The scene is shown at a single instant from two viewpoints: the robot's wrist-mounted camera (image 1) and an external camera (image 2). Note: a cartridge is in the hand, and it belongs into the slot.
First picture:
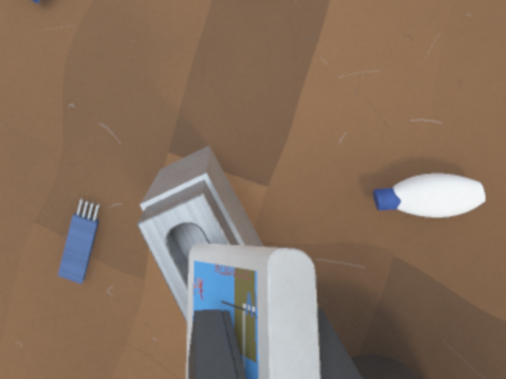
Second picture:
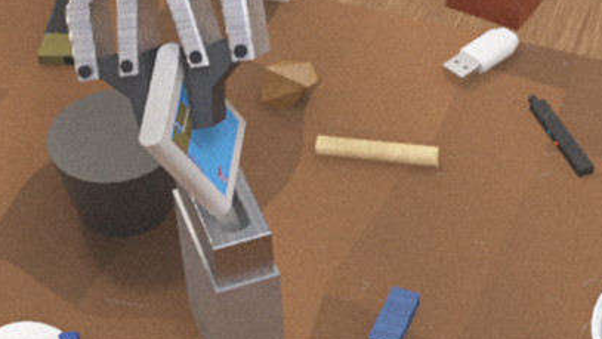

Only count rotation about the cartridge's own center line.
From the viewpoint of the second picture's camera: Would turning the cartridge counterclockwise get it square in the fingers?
Yes

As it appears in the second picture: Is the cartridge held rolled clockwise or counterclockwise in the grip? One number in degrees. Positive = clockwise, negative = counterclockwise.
6
